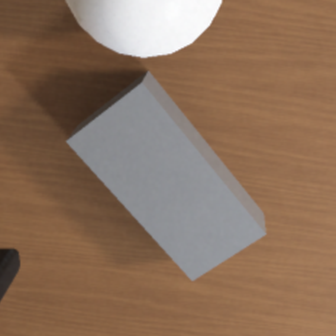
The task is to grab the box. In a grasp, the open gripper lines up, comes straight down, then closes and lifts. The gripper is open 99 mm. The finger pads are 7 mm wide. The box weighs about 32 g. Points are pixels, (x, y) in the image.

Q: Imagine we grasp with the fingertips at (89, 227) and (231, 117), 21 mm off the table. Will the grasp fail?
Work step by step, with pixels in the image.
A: Way in: clear.
The fingers overlap it by 4 mm from their tips.
Width at the pads: 49 mm
Once gripped, the pads press on it head-on.
Weight: about 32 g
Center of mass: (171, 179), 9 mm horizontally from the middle of where it's gripped
The pads can hold that.
Answer: No.
